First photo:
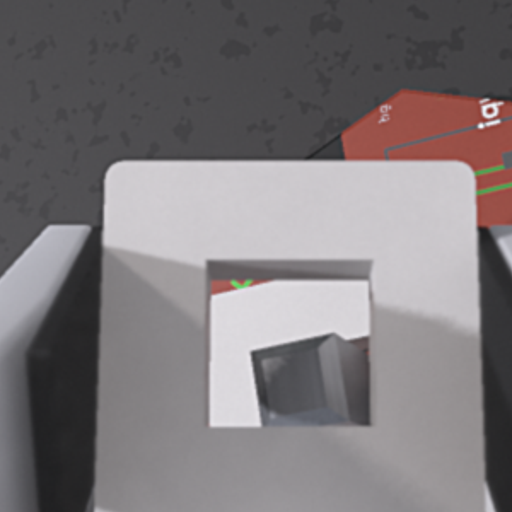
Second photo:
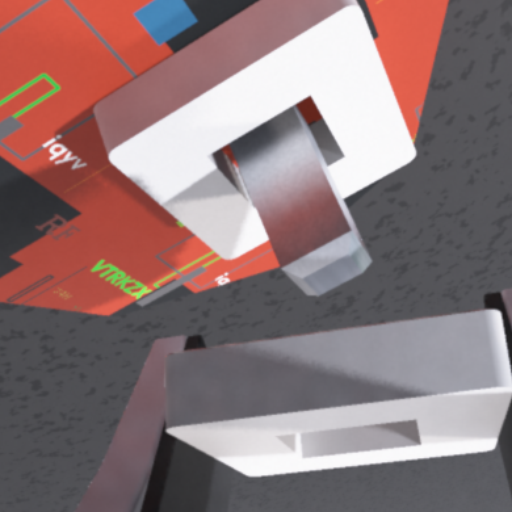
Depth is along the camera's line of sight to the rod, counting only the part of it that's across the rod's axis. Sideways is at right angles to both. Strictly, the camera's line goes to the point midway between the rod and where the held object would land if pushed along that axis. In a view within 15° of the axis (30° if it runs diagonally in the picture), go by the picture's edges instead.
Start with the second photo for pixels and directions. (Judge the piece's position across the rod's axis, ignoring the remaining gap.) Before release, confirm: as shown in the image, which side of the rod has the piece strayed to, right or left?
Left
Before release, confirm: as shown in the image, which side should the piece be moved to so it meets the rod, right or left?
Right
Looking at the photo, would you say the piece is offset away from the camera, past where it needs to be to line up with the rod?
Yes
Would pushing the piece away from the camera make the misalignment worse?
Yes
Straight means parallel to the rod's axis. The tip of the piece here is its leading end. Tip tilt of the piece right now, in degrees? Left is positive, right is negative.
-17°
